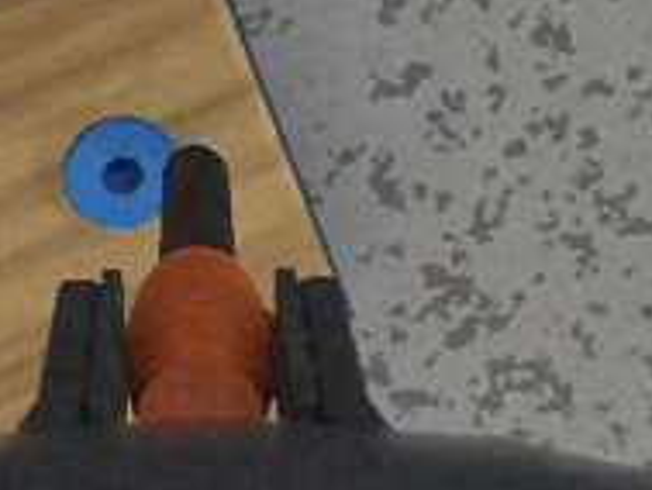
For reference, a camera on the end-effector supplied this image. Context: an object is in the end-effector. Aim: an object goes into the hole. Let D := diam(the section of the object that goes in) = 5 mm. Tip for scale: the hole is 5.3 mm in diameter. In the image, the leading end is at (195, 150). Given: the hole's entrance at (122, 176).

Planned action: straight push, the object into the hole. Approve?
Not yet. Swing the object's back end 8 degrees to the right, pivoting on its leading end. Move the object 9.6 mm to the left and 1.1 mm further from the camera. Then guide it straight in.
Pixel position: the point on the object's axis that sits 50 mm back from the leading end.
(200, 395)
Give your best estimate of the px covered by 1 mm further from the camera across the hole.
7.3
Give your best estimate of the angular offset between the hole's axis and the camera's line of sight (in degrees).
25 degrees
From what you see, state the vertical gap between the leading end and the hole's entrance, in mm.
1.7 mm
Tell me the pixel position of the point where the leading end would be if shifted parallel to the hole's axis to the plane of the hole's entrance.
(193, 145)
